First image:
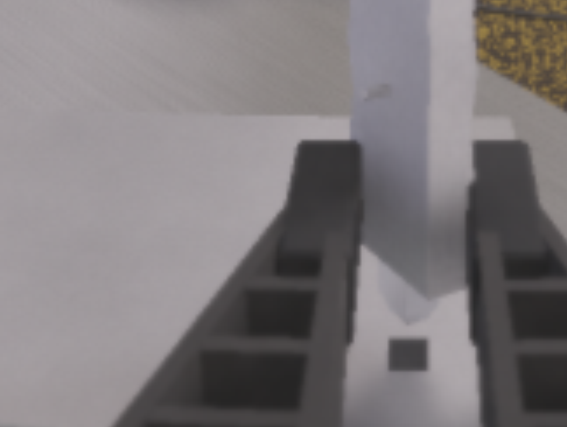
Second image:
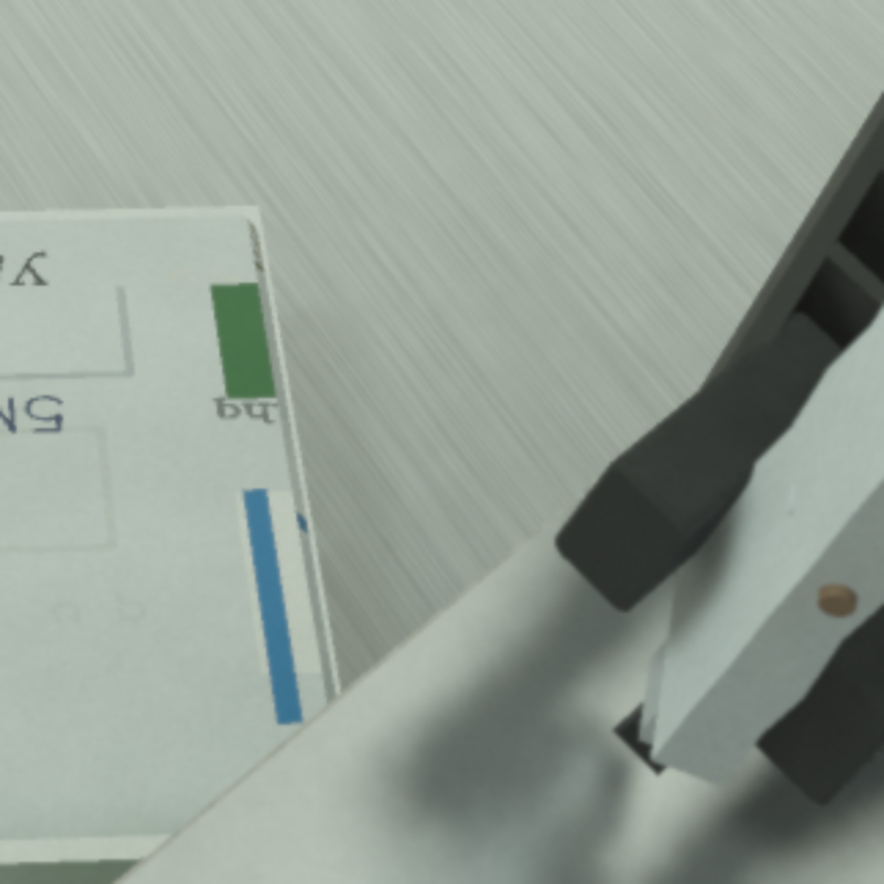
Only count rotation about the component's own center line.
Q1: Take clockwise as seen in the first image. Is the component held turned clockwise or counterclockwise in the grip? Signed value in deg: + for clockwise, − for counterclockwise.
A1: -30.8
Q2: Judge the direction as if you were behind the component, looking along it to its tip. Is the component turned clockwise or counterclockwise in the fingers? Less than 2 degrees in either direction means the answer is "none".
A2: Counterclockwise
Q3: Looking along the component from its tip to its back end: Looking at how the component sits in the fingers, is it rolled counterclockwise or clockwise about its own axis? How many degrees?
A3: Clockwise, 30.8 degrees
